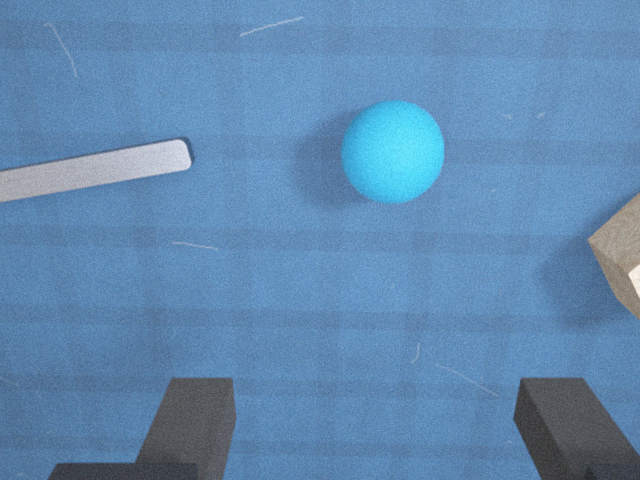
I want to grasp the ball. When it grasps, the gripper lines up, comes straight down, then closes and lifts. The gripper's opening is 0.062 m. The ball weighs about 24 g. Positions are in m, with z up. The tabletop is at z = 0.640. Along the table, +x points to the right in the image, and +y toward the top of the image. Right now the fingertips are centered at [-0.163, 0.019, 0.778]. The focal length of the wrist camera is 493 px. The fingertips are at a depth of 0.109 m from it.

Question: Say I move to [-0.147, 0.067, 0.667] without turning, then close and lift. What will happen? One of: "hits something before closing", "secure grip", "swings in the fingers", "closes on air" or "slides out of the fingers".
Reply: slides out of the fingers

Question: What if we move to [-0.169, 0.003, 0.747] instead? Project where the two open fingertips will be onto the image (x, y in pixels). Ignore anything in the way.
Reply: [237, 367] and [450, 367]

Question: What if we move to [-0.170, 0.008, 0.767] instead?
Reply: [215, 398] and [462, 398]

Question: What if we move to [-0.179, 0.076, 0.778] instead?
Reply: [122, 139] and [475, 136]

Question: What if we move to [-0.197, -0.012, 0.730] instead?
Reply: [165, 370] and [349, 369]

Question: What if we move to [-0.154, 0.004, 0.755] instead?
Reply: [286, 380] and [511, 380]

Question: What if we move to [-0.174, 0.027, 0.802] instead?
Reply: [145, 457] and [507, 458]

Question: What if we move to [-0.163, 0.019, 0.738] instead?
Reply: [258, 303] and [468, 302]
